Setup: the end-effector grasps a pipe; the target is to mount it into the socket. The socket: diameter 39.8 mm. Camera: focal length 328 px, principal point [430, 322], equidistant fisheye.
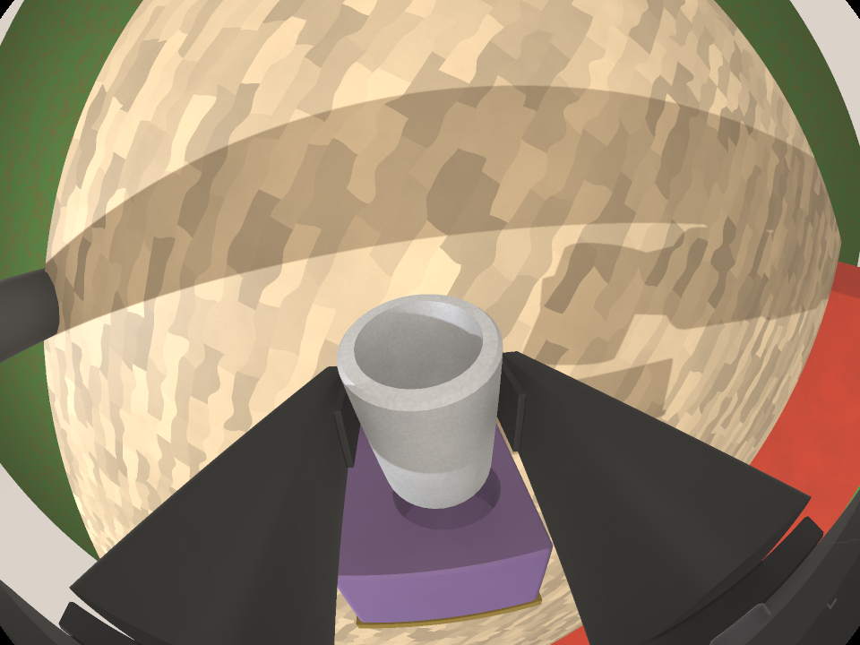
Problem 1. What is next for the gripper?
Swing the pipe's back end 21.6° farther from the camera, pivoting on its tip. Shift the pipe 2.1 mm right. Then guide it straight in.
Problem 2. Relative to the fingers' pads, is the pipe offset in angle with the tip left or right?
right
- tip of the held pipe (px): [437, 458]
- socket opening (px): [446, 487]
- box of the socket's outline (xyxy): [392, 454, 500, 529]
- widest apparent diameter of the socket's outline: 109 px
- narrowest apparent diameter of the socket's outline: 75 px
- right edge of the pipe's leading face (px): [490, 451]
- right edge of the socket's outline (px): [499, 480]
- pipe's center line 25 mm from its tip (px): [430, 419]
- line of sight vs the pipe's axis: 27.8°
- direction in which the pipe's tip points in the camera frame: [0.09, 0.78, 0.62]
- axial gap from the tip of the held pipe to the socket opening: 14.2 mm
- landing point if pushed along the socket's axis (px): [440, 486]
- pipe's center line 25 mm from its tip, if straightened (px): [430, 397]
